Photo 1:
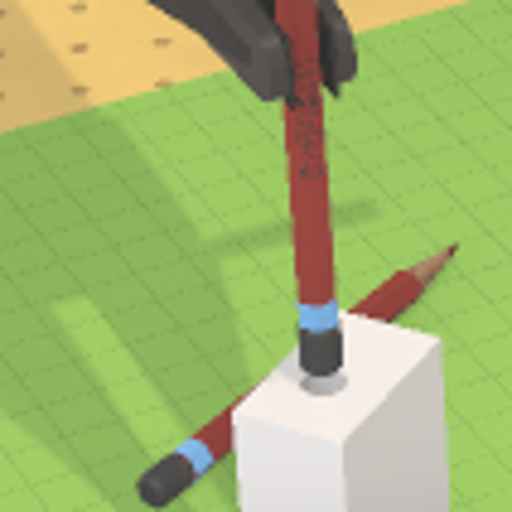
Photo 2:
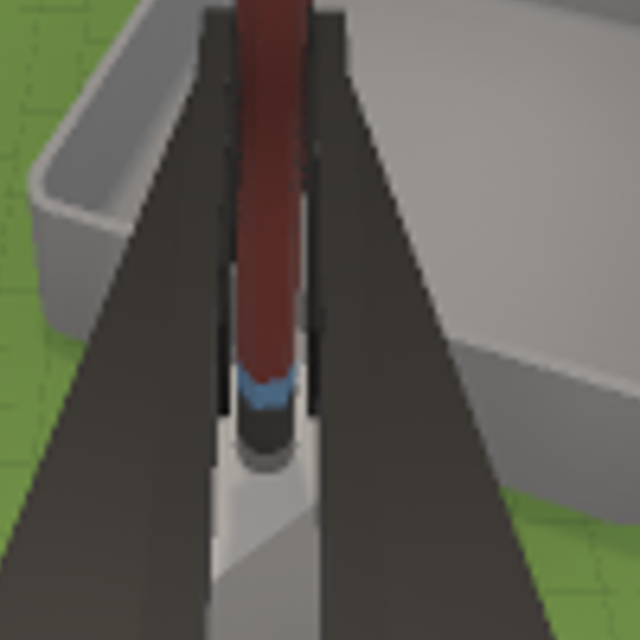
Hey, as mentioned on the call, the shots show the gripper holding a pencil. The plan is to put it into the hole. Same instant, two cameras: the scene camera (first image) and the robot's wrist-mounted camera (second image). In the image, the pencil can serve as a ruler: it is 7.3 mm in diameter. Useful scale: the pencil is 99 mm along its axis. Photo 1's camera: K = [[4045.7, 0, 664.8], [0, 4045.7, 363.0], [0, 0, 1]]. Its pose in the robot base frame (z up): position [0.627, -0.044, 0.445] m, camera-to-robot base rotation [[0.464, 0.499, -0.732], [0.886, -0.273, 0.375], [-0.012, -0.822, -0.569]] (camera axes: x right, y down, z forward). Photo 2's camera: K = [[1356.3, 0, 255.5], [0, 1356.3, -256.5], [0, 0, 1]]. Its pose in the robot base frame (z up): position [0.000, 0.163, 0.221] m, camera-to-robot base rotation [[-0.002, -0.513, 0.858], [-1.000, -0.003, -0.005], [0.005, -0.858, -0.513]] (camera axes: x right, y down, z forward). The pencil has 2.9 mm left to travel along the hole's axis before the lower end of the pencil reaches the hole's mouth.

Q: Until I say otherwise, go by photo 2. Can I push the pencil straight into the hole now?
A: Yes. It's lined up and straight, so push it straight in.

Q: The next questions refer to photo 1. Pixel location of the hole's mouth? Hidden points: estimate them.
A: [323, 383]

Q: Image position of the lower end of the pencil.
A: [322, 368]

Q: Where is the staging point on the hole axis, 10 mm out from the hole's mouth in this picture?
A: [320, 334]

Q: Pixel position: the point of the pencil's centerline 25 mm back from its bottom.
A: [313, 243]

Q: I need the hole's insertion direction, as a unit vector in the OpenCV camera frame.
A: [0.01, 0.82, 0.57]

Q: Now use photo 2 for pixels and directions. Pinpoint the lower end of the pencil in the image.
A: [265, 431]

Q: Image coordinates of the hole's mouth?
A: [265, 444]

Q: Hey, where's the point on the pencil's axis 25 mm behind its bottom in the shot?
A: [267, 303]

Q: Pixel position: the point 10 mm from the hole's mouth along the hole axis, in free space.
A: [266, 396]

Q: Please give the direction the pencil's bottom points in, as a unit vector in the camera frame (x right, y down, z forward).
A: [-0.01, 0.86, 0.51]

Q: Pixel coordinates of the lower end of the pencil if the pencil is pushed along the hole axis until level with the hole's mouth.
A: [265, 445]

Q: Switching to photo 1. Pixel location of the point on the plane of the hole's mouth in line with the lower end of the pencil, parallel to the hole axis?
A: [323, 382]
